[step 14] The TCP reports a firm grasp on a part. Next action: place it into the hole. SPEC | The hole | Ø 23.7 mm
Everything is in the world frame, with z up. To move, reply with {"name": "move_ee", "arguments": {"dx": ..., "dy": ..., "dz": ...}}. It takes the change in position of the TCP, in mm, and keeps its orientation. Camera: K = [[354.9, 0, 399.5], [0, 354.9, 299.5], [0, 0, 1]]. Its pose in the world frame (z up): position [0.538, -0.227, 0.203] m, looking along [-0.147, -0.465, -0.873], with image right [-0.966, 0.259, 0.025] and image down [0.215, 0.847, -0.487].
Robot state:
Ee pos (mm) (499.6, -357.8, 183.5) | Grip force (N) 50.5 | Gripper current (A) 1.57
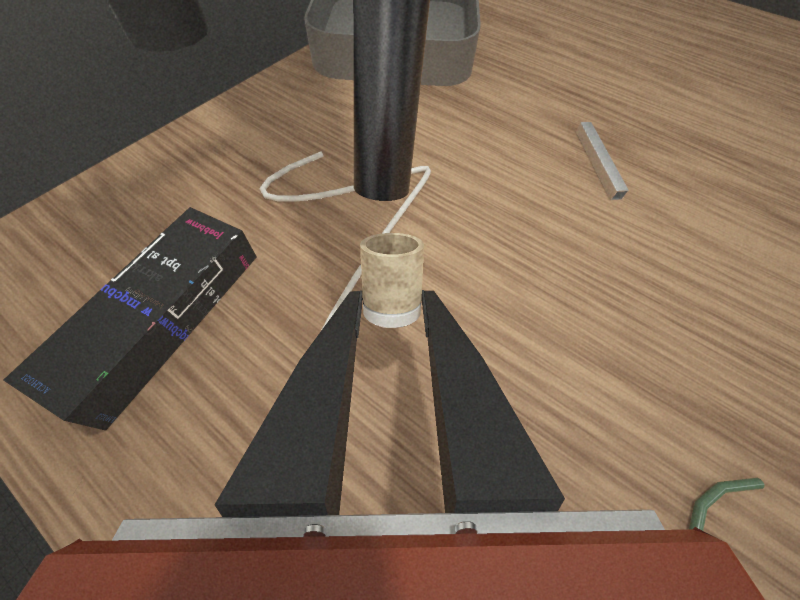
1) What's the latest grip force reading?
50.5 N
